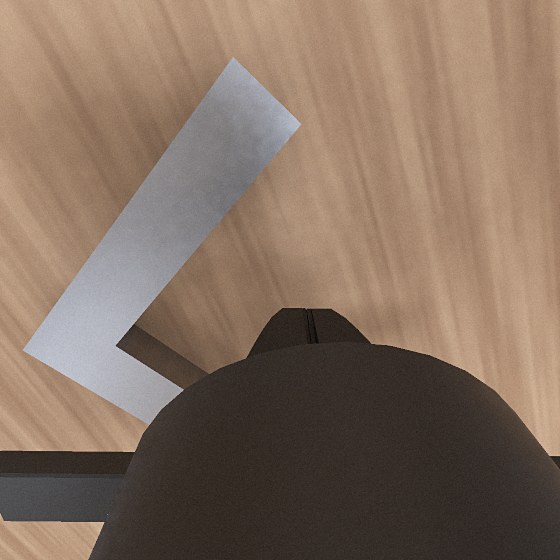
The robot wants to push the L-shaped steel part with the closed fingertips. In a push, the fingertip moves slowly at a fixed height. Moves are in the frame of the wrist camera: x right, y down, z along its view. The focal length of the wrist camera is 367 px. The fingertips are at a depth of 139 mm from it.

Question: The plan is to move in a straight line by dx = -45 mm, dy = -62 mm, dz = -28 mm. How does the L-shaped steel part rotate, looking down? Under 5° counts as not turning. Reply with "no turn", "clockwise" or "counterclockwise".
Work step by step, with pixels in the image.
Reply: The push goes from (306, 316) to (164, 120).
In the image, it goes mostly up.
The center of mass is at (157, 296).
The push's line passes right of the center of mass.
Pushing up, right of the center of mass, turns it counterclockwise.
Answer: counterclockwise

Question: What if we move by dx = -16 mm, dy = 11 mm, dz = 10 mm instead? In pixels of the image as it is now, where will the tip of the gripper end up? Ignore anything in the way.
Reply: (264, 342)
